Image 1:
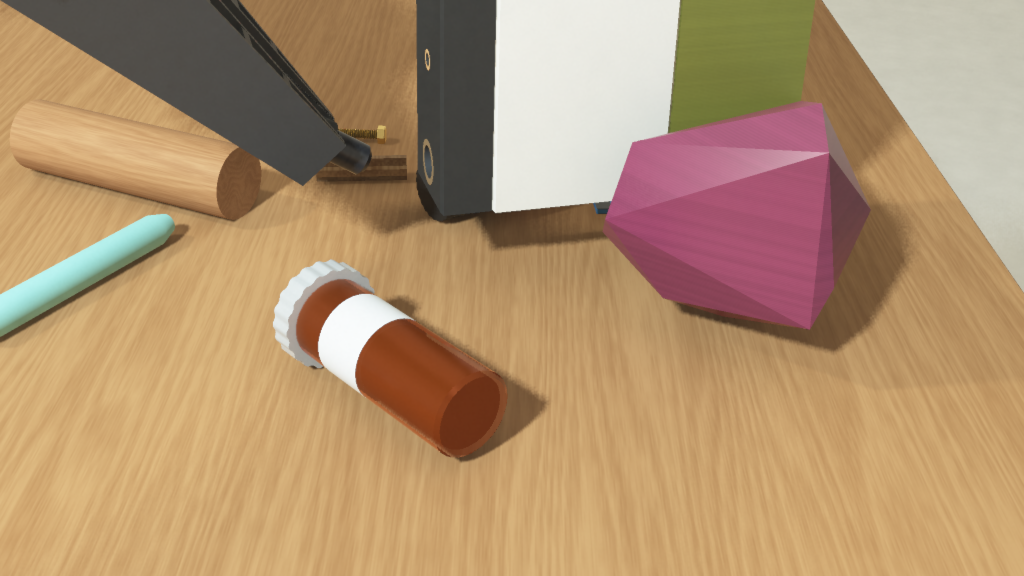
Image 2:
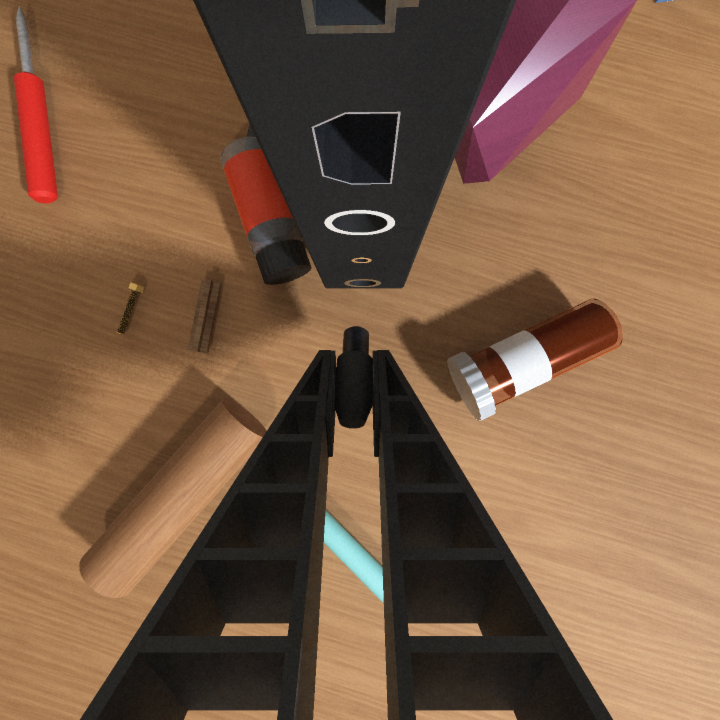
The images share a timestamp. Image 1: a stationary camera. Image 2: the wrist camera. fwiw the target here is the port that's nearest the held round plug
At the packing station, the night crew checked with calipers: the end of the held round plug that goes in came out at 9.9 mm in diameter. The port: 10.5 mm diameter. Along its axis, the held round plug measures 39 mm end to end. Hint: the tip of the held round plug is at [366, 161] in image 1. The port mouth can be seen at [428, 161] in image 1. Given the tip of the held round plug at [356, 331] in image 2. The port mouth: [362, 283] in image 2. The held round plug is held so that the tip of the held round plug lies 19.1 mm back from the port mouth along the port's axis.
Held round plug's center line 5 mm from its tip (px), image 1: [352, 154]
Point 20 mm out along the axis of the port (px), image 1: [364, 167]
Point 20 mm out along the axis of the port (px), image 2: [362, 334]
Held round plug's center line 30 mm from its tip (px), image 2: [353, 399]
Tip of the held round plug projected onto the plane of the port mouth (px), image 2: [356, 282]
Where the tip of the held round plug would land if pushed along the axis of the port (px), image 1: [426, 156]
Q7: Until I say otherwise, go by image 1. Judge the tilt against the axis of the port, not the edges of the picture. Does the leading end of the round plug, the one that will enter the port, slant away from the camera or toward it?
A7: away
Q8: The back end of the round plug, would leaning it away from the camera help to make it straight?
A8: Yes
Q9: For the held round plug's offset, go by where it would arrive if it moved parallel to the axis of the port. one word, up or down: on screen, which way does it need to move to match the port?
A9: down
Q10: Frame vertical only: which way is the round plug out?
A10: Toward the top
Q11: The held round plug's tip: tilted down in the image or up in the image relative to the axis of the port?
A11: Down
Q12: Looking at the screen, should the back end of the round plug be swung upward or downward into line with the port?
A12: downward
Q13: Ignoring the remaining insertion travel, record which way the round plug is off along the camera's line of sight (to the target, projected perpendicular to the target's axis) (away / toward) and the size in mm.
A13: Away, 1.8 mm
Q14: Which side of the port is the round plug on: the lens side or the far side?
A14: the far side
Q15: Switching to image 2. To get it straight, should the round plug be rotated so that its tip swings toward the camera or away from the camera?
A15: Toward the camera
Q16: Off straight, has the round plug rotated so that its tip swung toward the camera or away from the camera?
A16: Away from the camera
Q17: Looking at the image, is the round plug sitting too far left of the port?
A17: Yes
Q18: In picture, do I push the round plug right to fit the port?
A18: Yes
